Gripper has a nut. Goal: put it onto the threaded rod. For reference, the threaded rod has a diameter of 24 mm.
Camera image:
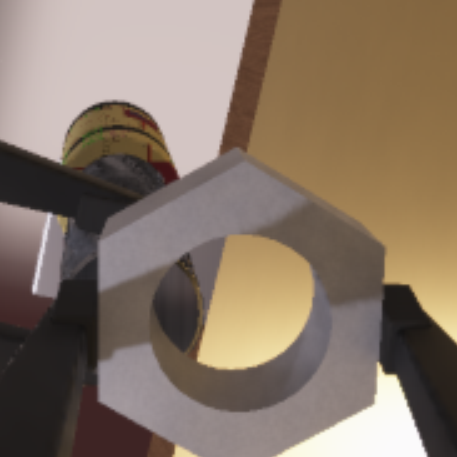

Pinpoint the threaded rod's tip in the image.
[130, 315]
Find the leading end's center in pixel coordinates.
[233, 291]
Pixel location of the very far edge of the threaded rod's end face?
[147, 377]
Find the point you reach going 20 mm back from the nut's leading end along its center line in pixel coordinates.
[240, 324]
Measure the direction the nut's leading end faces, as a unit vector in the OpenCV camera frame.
[0.02, -0.23, 0.97]
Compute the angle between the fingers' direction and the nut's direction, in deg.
8 deg
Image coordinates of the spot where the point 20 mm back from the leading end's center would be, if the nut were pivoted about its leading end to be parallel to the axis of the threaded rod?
[250, 333]
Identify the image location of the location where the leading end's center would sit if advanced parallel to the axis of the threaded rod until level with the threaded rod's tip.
[229, 283]
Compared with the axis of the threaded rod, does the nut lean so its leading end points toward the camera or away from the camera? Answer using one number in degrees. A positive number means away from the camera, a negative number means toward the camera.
5
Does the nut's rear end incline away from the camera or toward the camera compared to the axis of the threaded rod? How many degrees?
toward, 5 deg
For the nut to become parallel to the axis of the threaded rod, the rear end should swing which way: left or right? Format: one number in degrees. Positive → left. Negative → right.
-3
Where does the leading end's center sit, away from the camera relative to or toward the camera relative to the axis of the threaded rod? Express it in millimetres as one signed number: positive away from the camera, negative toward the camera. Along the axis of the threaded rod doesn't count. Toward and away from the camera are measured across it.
-1
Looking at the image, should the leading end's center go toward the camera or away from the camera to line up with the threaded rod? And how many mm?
away, 1 mm
